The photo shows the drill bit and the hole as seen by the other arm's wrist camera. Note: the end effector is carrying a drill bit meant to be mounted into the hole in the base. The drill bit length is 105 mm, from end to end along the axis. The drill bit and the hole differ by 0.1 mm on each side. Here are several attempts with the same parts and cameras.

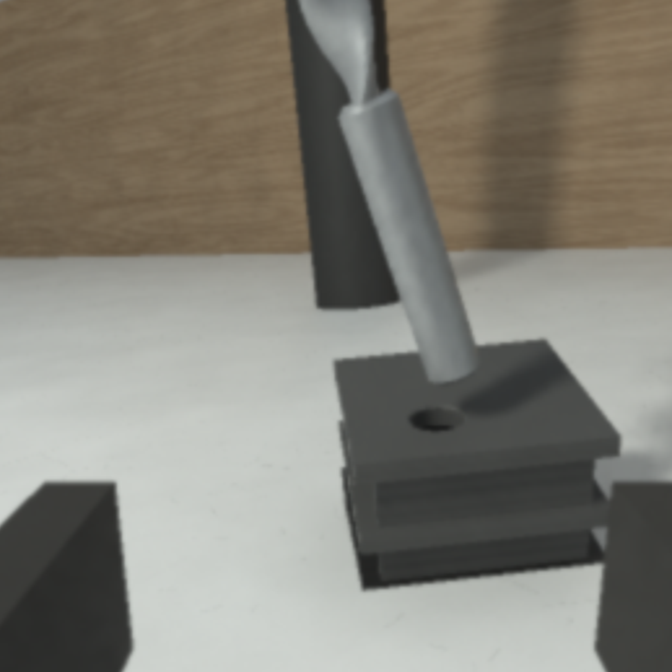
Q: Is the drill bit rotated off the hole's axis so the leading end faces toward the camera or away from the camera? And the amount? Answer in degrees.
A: Toward, 1 degree
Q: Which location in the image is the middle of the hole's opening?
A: [436, 418]
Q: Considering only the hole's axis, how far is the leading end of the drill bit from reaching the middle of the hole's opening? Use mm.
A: 8 mm

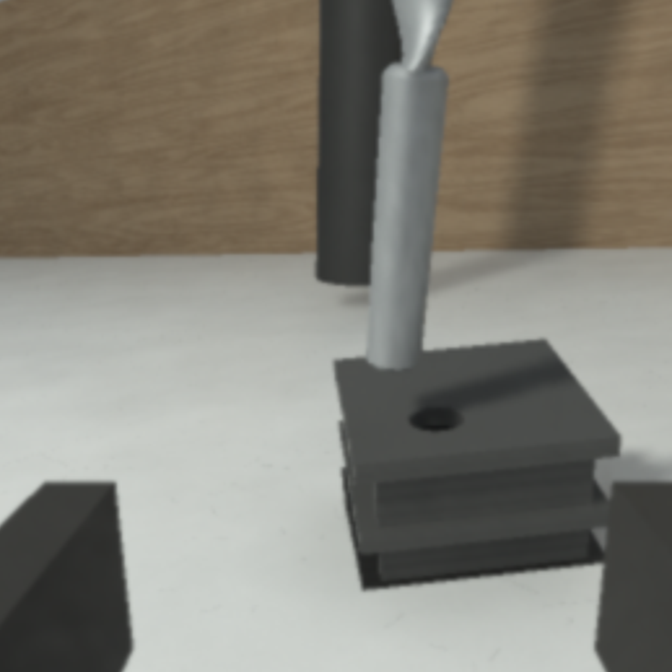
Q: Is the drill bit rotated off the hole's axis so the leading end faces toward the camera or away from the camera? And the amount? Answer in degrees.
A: Away, 1 degree
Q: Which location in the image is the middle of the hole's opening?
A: [436, 418]
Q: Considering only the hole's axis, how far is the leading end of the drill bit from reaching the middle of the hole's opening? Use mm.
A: 11 mm

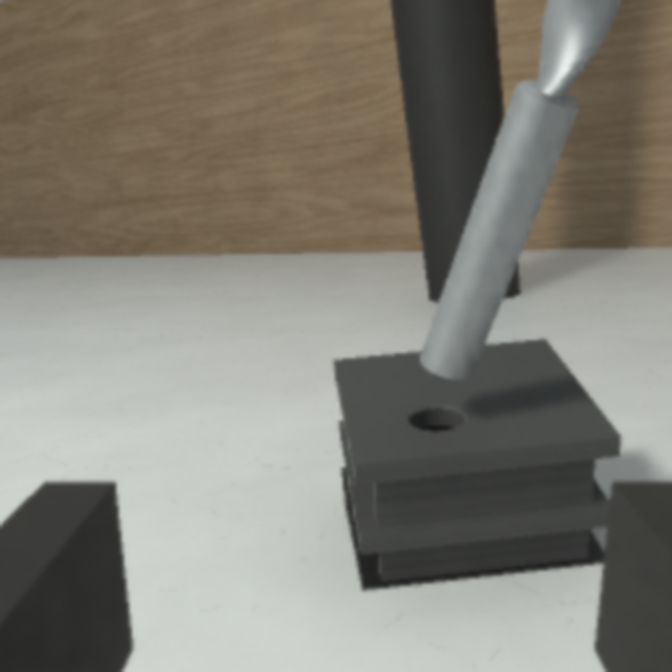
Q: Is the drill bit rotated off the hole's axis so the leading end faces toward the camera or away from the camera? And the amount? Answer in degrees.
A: Away, 3 degrees
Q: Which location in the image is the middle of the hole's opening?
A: [436, 418]
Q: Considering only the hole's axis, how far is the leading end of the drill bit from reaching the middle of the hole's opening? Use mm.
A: 9 mm

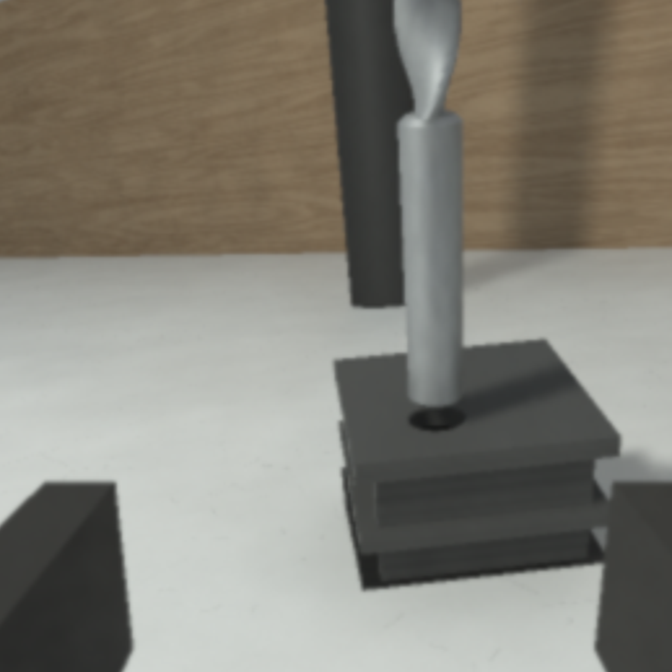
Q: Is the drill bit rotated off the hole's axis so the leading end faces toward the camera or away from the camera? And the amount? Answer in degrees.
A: 0 degrees
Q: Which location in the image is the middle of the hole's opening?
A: [436, 418]
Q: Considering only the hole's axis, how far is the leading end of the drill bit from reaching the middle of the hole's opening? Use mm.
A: 4 mm

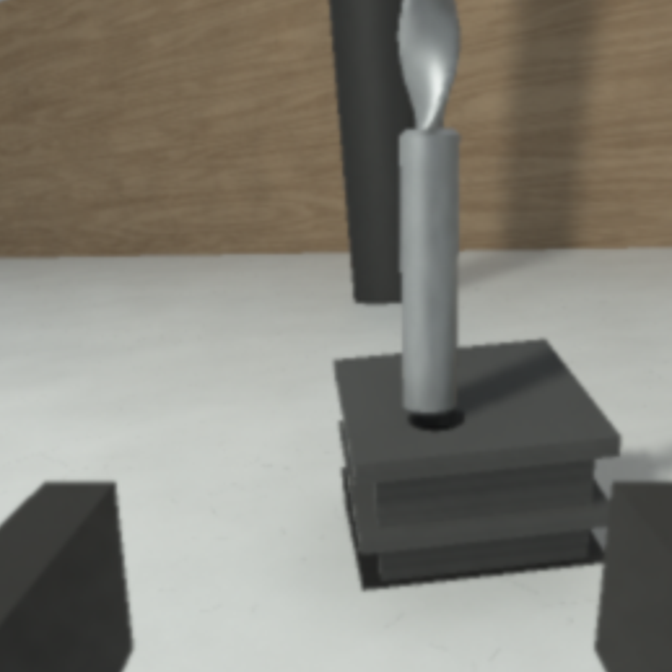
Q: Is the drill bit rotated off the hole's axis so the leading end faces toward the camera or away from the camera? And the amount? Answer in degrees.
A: Toward, 10 degrees
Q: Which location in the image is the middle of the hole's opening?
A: [436, 418]
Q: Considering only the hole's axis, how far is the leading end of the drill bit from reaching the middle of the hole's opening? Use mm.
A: 1 mm

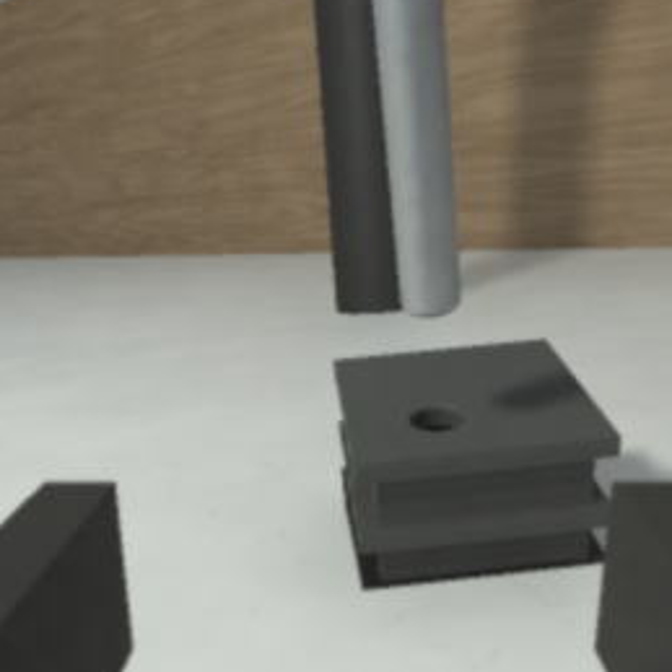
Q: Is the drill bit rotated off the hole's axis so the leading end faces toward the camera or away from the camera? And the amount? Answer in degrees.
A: Away, 2 degrees
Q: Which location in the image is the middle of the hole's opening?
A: [436, 418]
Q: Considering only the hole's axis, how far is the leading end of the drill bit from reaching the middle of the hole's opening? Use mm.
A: 22 mm

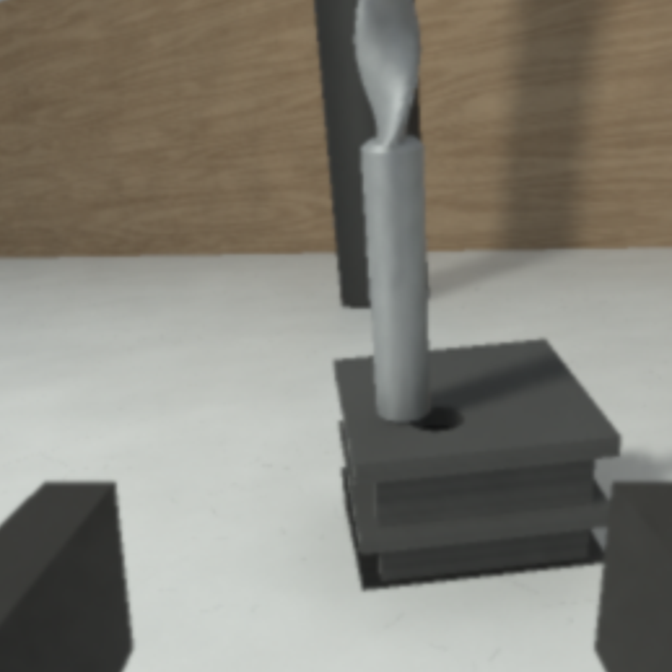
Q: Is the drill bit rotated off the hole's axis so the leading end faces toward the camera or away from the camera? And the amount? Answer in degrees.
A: 0 degrees
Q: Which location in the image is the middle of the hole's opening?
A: [436, 418]
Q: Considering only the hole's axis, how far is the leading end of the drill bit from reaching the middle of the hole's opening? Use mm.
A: 0 mm

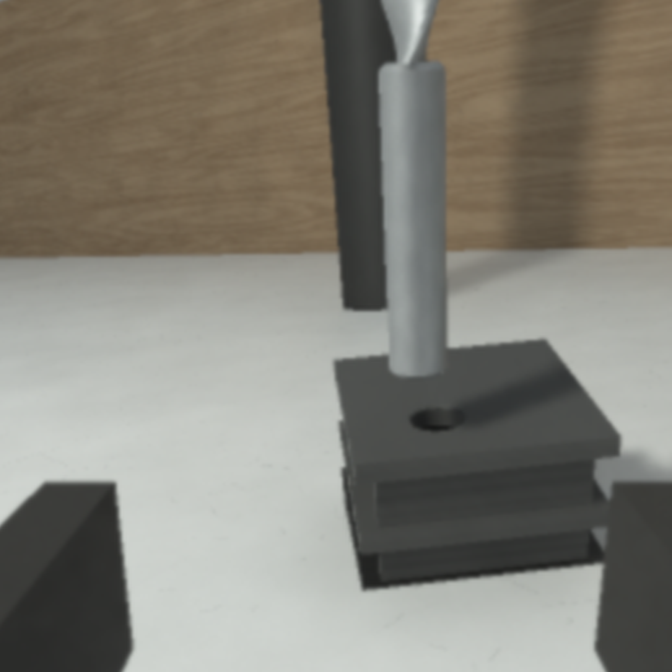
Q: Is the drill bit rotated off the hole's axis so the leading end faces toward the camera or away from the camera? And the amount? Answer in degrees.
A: Toward, 5 degrees
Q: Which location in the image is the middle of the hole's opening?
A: [436, 418]
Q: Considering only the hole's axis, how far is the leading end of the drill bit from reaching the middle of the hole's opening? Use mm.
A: 11 mm
